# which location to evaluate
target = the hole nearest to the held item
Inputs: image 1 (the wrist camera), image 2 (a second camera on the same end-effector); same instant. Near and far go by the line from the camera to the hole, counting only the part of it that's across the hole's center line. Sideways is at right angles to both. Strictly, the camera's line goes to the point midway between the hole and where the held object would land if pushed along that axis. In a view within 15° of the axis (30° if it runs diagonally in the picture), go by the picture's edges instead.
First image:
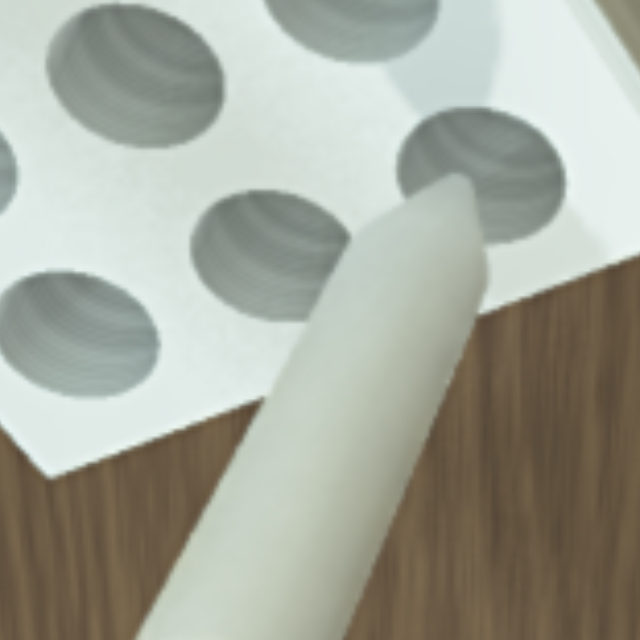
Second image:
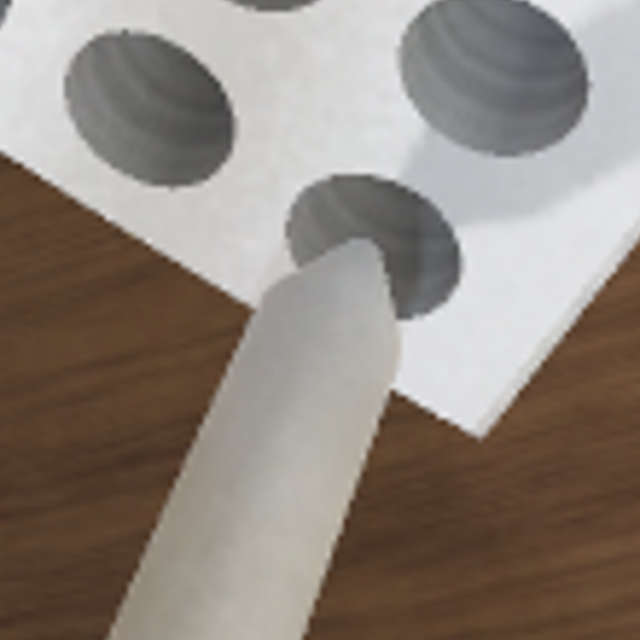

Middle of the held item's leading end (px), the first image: (456, 187)
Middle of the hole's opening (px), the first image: (481, 176)
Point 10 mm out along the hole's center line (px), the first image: (436, 274)
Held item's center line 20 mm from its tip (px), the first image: (352, 405)
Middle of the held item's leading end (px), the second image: (363, 252)
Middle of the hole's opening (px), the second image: (373, 248)
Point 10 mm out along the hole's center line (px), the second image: (332, 347)
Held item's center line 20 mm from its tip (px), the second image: (275, 464)
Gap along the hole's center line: 2.0 mm
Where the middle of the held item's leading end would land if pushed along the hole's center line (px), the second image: (370, 233)
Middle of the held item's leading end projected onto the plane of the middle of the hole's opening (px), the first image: (465, 169)

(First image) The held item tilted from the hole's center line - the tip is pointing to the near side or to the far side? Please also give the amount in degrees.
0.1 degrees to the far side

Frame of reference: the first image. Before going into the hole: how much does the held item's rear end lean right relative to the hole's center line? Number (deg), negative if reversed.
0.0

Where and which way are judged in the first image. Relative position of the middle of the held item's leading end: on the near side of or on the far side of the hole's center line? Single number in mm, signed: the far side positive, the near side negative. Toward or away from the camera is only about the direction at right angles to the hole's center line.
-0.1

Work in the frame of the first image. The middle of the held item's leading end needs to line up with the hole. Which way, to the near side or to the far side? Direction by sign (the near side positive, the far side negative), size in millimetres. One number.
-0.1

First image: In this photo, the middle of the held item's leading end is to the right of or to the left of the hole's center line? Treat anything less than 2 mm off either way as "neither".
neither

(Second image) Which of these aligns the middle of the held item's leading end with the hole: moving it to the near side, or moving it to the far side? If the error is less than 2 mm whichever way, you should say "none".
none
